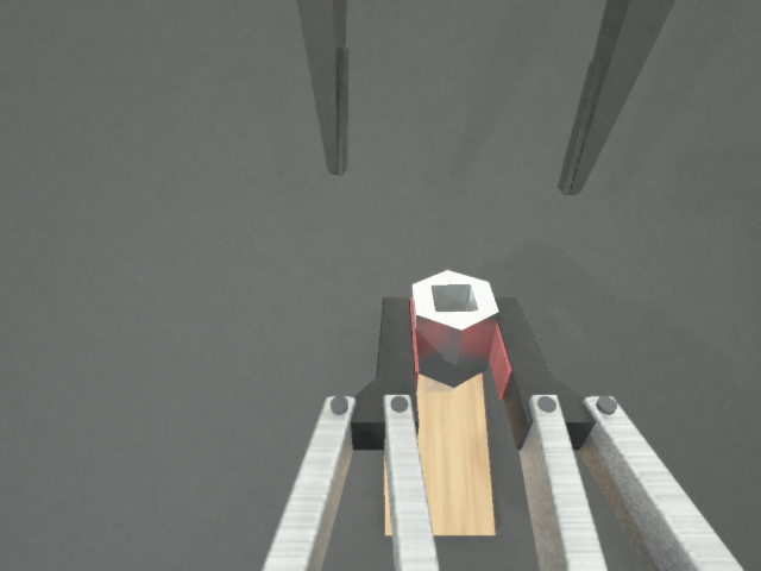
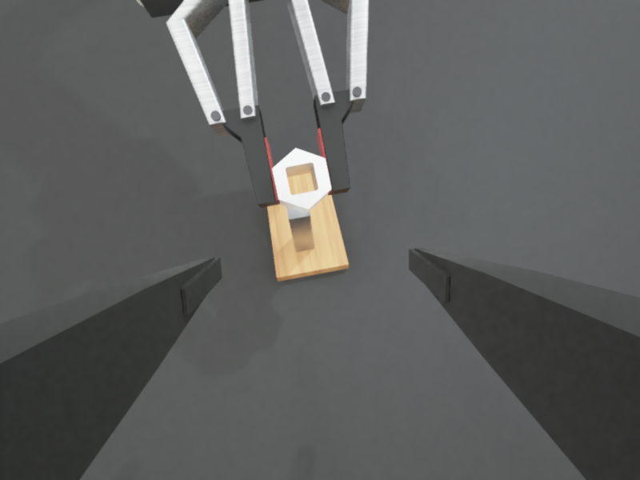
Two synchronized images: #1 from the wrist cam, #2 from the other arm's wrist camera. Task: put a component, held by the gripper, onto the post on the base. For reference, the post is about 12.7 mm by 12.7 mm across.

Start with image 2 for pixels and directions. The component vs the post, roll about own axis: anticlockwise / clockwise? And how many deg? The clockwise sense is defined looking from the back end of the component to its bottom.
1.6° anticlockwise

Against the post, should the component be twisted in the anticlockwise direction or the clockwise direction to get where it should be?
clockwise

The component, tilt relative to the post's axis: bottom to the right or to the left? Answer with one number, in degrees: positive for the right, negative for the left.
-1.6

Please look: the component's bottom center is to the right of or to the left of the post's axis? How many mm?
3.7 mm right

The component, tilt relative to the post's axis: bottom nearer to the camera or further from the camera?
Further

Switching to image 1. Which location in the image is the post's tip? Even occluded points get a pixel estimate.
(450, 364)

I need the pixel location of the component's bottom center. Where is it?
(447, 355)

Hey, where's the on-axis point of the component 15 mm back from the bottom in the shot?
(450, 324)

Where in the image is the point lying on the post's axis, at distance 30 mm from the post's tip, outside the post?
(463, 348)

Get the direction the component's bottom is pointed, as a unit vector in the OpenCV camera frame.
[0.02, 0.78, 0.63]

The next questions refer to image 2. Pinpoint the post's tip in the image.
(297, 208)

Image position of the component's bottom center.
(301, 187)

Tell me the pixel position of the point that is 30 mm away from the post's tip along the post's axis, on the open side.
(291, 173)

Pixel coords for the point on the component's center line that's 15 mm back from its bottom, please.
(301, 182)

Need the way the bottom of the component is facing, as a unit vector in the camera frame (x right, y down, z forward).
[-0.07, 0.00, 1.00]

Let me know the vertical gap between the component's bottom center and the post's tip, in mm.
18.3

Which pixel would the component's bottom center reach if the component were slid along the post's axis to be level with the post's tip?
(304, 207)

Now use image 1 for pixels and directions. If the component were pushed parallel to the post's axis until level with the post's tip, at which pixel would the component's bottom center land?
(440, 364)
